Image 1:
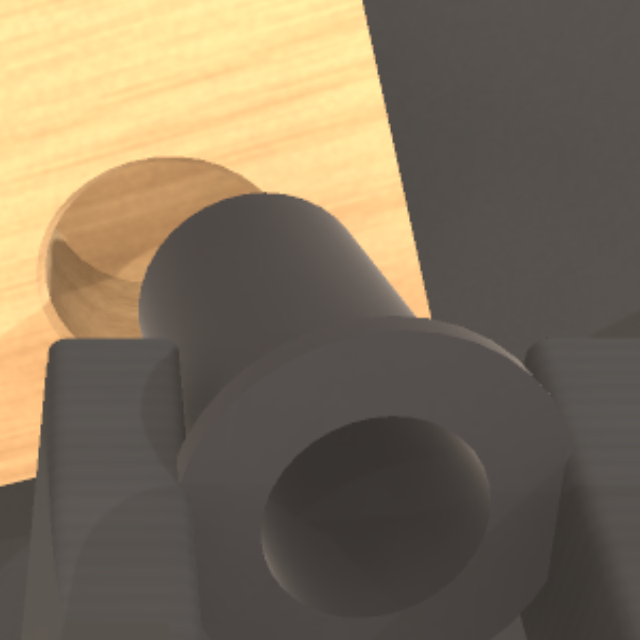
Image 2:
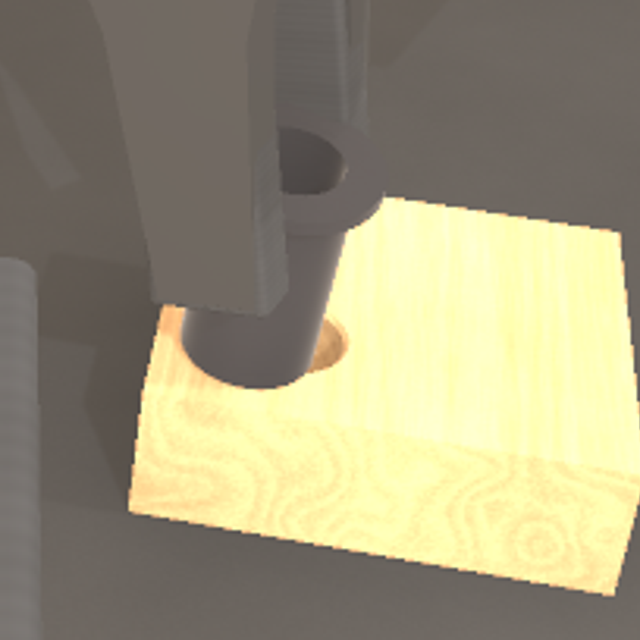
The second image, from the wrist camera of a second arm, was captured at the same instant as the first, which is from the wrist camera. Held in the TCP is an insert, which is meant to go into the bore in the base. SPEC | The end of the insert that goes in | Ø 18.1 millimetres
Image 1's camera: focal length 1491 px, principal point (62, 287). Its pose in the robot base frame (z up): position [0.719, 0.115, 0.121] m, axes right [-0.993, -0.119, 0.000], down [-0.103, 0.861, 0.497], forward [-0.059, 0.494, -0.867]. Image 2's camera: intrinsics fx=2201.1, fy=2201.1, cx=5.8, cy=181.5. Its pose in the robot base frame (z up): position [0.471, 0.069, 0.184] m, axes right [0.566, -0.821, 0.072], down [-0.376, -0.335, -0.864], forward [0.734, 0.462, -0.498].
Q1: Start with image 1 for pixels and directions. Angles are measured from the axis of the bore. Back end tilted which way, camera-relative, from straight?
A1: Toward the camera.
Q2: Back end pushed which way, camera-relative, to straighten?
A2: Away from the camera.
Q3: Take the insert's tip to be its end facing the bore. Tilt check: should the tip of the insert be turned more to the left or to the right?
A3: right
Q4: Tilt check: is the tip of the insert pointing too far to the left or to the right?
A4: left
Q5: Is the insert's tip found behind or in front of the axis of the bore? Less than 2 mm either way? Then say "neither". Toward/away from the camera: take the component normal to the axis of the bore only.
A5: Behind
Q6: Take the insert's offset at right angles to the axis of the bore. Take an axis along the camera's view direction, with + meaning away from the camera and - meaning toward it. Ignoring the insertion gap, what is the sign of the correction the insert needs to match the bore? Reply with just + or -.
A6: -
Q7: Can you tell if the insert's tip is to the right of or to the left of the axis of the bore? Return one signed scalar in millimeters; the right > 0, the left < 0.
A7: 6
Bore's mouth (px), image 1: (165, 274)
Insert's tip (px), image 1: (253, 302)
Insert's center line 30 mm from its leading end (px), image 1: (370, 509)
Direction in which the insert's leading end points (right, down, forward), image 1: [-0.11, -0.40, 0.91]
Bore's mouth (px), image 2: (275, 332)
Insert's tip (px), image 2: (246, 342)
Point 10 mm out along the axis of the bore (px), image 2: (285, 270)
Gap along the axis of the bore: 2 mm
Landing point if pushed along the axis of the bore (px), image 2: (245, 352)
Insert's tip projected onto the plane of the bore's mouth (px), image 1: (251, 292)
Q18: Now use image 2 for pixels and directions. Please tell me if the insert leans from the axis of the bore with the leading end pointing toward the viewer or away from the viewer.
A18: Away
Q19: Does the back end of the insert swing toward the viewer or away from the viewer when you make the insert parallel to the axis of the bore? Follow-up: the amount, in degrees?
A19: Away, 8°
